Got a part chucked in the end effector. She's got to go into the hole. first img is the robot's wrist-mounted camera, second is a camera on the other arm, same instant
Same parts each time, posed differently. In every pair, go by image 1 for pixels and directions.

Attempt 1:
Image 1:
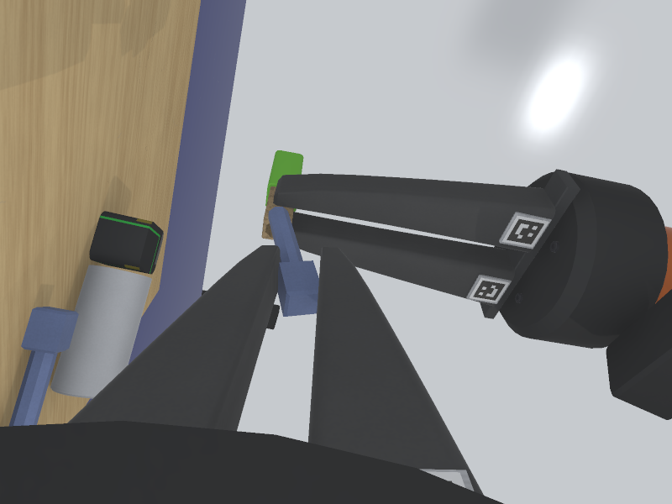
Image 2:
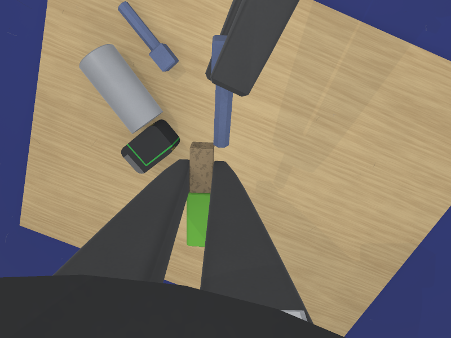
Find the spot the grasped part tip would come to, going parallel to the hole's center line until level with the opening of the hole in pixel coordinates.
(278, 212)

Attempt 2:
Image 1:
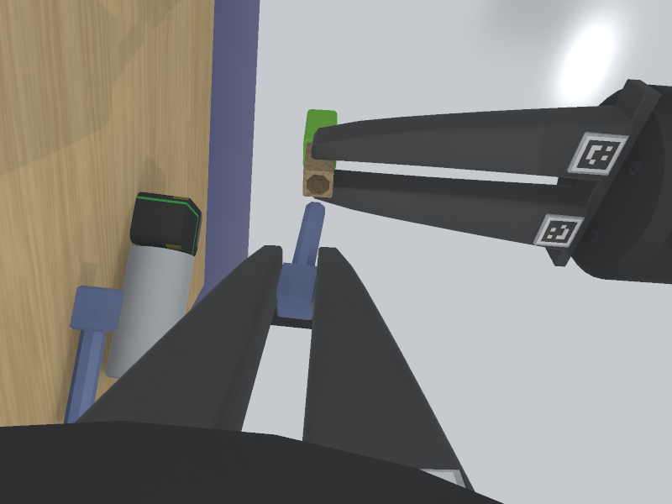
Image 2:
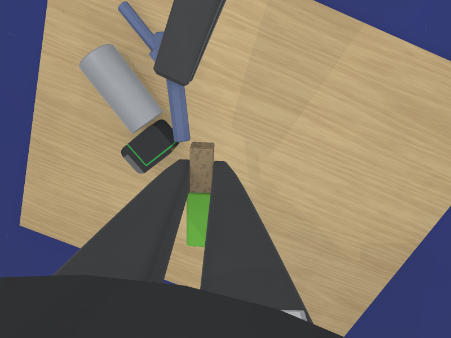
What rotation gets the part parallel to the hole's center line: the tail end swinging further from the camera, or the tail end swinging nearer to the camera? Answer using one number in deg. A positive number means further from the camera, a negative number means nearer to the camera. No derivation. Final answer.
-8
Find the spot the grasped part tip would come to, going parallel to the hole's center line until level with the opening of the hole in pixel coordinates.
(315, 206)

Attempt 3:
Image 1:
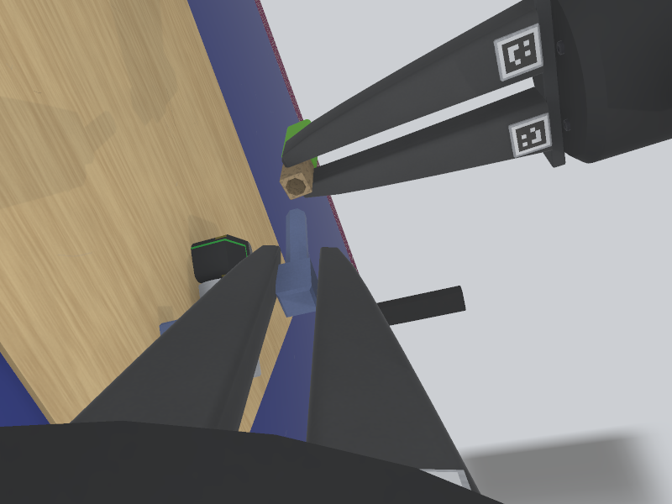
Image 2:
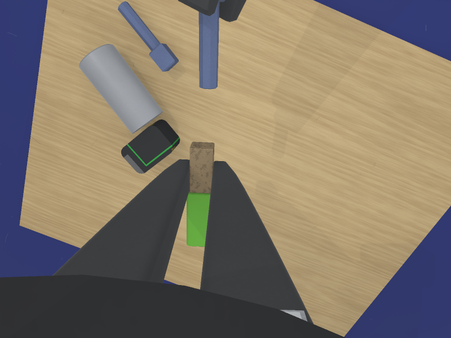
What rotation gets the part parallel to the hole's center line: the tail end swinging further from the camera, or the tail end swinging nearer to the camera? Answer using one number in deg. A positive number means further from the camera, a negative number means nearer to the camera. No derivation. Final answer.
2
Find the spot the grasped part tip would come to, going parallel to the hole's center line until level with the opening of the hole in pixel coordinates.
(300, 180)

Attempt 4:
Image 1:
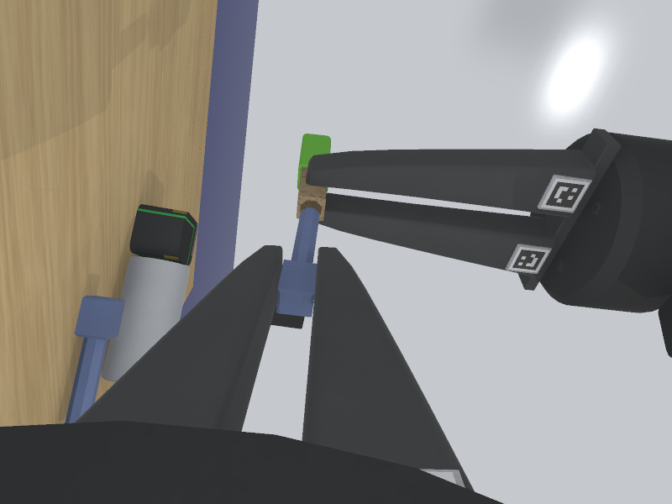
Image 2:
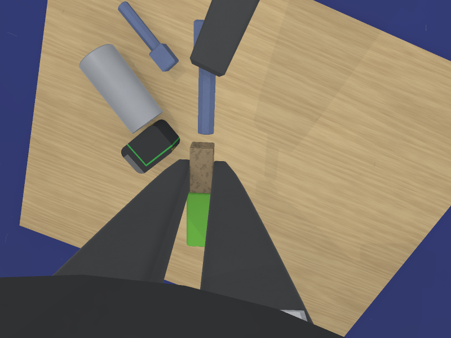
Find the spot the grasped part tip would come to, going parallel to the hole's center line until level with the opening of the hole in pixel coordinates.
(310, 206)

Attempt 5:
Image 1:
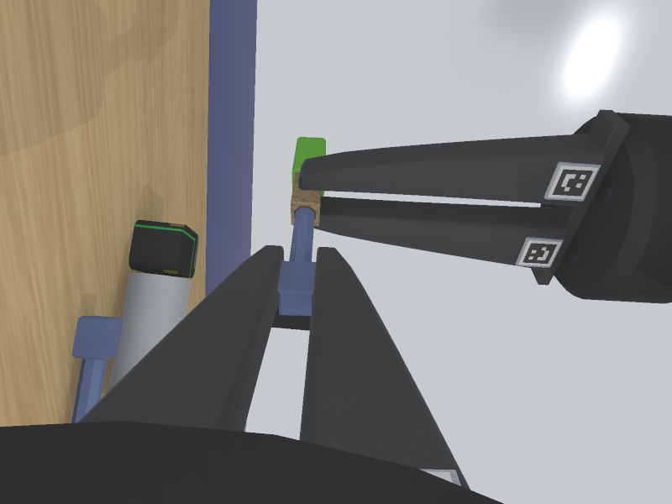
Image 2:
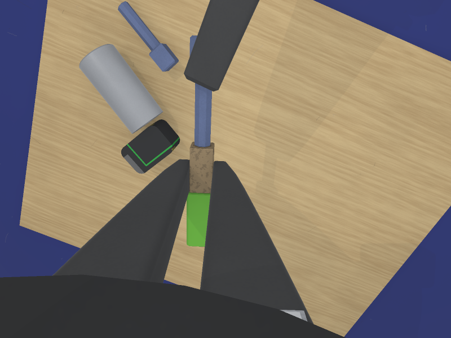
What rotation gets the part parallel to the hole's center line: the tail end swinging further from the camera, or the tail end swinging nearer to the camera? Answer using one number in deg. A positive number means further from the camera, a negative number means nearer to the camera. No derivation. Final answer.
0
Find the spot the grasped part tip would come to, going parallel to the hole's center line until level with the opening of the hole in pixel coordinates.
(305, 214)

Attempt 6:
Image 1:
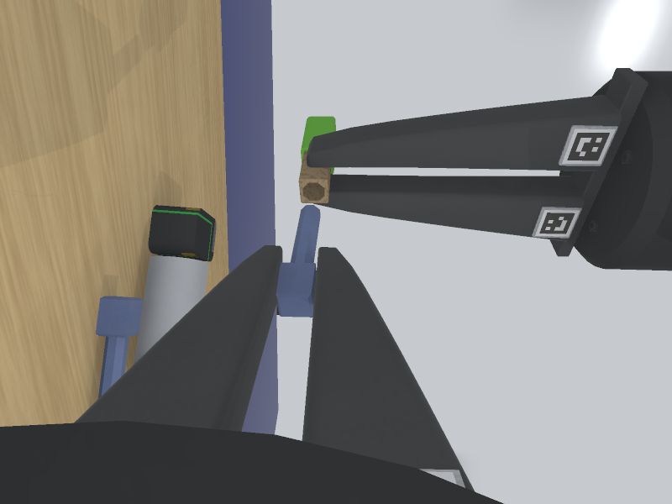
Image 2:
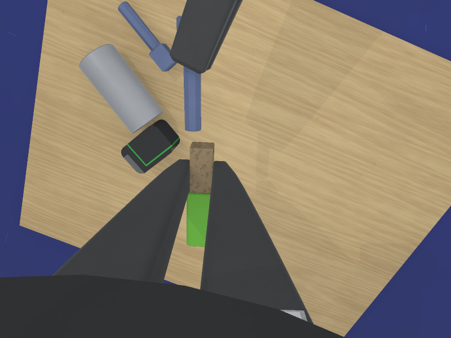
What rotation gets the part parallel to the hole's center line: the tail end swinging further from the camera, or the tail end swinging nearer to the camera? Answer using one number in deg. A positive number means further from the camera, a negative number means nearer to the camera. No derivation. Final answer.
-2
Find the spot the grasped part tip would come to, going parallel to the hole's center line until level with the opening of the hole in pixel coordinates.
(312, 201)
